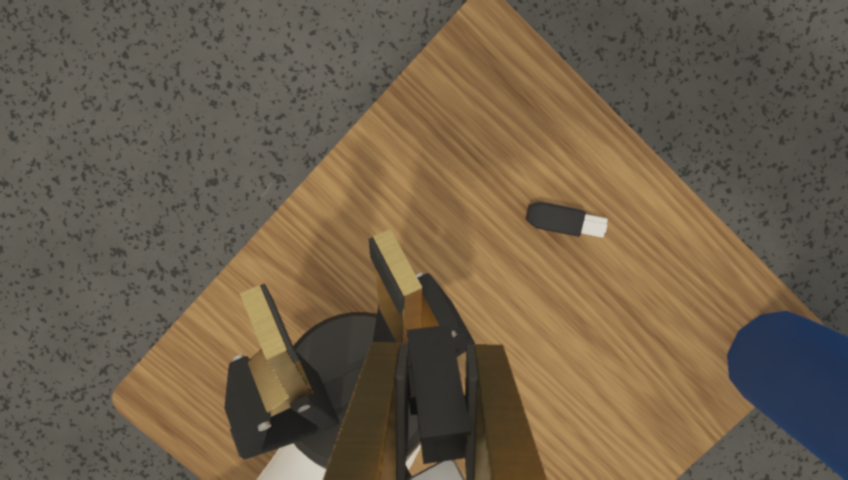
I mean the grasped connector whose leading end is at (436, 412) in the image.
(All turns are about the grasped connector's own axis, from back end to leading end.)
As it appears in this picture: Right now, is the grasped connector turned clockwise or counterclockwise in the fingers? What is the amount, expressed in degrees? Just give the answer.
Counterclockwise, 9 degrees
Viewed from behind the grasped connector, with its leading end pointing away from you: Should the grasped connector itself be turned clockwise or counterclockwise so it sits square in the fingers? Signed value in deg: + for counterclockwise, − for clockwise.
-9
